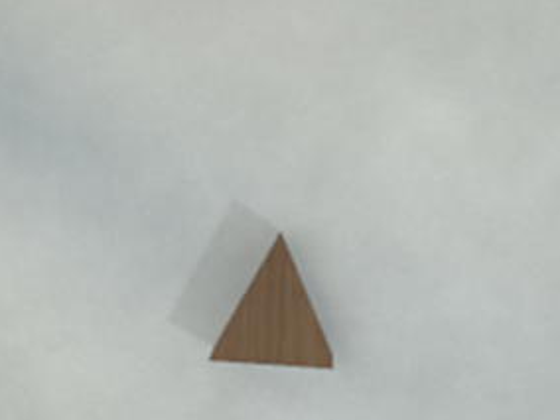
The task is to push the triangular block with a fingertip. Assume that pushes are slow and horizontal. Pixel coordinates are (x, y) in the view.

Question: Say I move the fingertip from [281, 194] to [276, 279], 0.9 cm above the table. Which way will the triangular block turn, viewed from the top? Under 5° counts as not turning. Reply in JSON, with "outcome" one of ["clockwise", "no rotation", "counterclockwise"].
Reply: {"outcome": "no rotation"}
